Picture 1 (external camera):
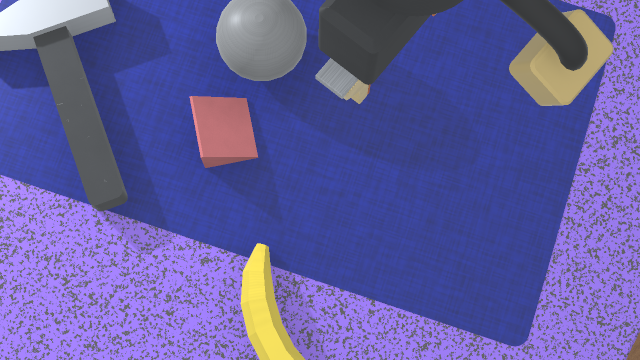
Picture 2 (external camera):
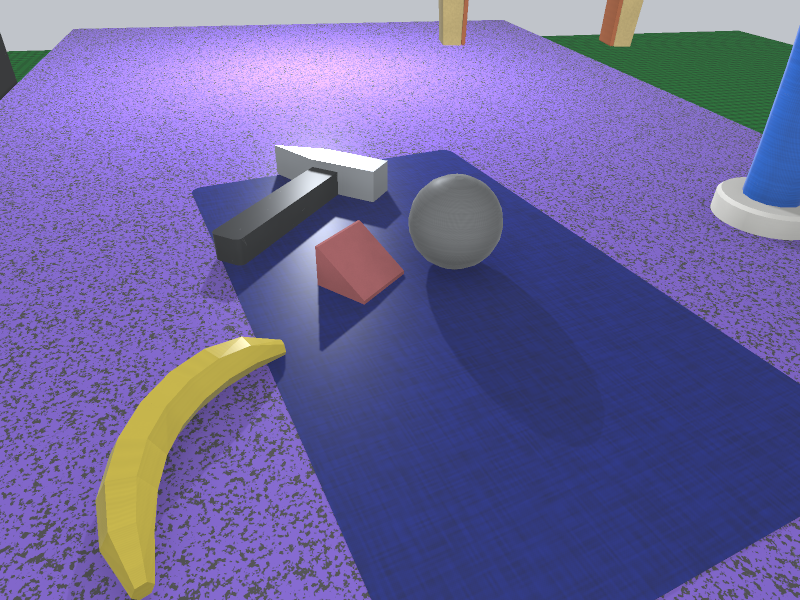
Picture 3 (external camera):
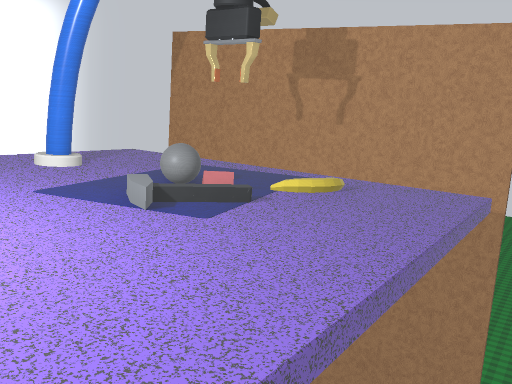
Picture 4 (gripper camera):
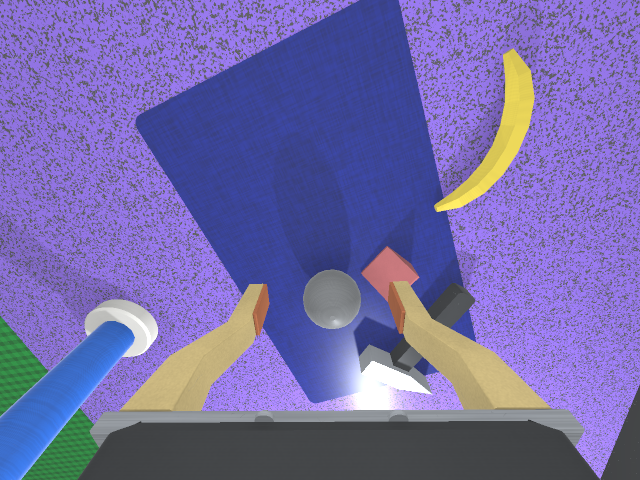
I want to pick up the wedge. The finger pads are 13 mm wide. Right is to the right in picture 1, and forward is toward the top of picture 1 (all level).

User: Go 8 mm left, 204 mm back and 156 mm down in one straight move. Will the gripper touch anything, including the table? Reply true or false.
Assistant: false
